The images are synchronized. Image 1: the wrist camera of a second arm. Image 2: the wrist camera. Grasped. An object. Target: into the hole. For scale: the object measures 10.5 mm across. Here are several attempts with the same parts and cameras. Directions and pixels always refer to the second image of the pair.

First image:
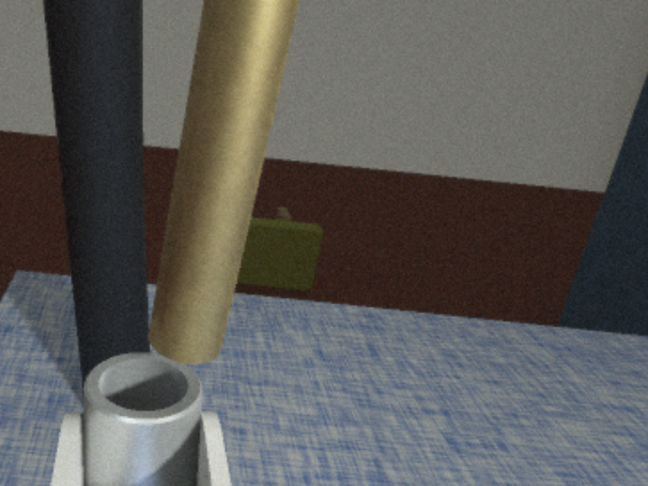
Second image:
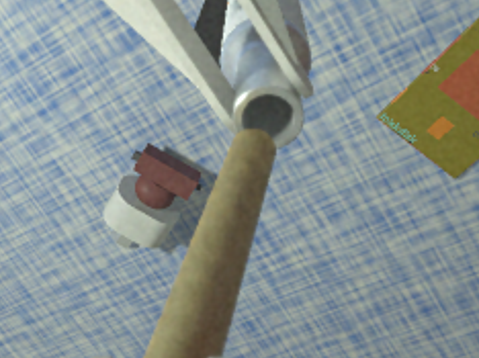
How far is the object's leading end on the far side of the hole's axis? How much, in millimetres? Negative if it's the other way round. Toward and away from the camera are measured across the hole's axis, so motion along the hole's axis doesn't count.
5.3

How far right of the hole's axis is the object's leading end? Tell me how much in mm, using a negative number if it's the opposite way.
-3.5

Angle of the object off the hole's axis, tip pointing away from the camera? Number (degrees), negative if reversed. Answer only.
1

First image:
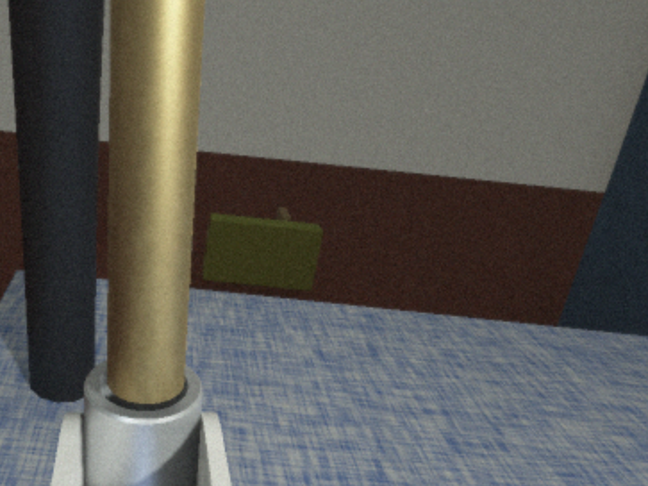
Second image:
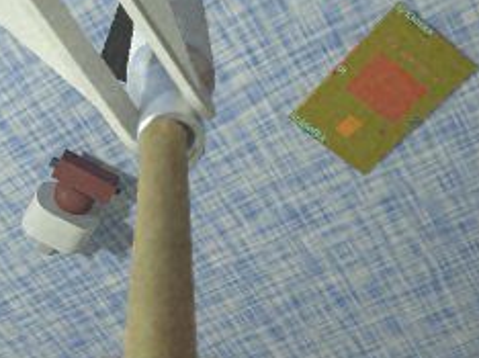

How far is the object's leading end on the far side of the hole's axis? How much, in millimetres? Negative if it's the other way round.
-2.0

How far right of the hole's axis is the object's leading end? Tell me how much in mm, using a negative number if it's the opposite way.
-1.6

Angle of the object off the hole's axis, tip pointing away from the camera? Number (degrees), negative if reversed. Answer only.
0

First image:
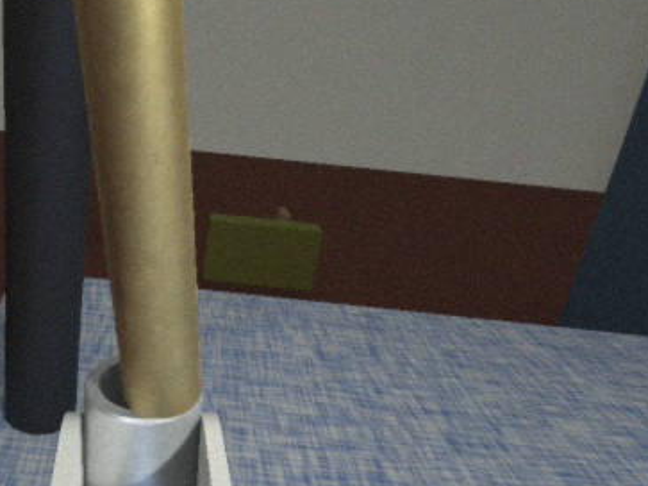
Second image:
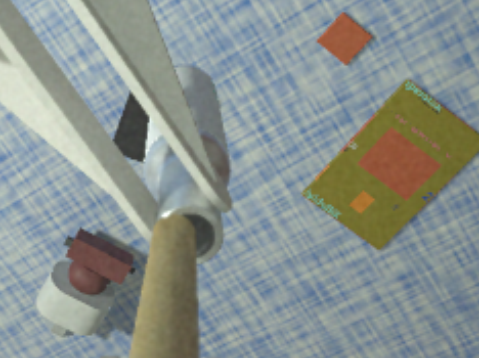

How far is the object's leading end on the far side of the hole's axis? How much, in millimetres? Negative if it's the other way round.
-1.0

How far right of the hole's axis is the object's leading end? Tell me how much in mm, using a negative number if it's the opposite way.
-3.8

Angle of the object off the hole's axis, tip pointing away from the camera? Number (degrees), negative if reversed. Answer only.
12
